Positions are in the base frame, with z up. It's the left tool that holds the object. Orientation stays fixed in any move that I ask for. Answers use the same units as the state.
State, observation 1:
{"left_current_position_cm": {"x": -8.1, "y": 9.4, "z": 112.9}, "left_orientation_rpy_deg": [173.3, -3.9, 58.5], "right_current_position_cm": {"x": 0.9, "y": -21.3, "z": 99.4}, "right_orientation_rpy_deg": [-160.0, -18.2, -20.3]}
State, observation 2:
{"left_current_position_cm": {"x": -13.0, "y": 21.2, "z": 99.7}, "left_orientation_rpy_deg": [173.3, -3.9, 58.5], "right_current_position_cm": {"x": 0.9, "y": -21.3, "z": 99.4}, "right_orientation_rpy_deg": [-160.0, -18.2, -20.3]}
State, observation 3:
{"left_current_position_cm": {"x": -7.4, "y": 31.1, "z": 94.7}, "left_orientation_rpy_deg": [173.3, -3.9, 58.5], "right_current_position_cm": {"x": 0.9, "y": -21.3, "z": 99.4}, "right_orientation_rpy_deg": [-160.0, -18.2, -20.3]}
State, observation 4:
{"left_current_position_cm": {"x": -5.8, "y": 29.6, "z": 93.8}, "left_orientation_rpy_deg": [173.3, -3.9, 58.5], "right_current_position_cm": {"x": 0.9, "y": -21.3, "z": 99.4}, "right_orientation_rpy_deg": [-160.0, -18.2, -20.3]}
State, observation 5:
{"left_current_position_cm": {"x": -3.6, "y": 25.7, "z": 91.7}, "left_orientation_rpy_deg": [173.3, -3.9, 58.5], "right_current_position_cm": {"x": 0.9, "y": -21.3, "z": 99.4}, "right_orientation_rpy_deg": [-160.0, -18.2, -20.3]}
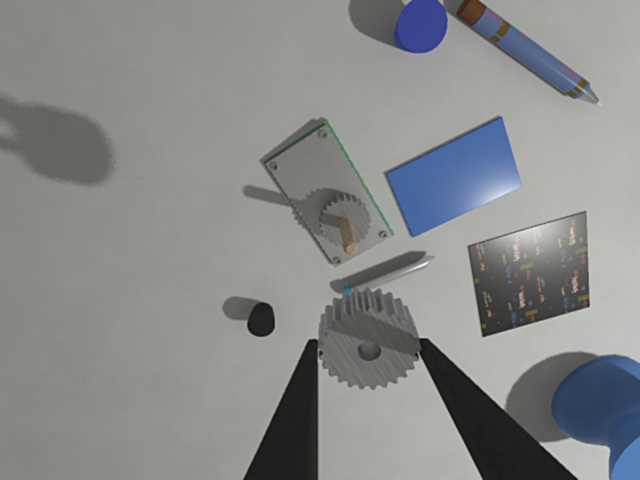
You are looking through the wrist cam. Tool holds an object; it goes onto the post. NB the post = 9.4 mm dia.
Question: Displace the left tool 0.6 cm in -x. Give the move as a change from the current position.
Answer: {"x": -0.6, "y": 0.0, "z": 0.0}
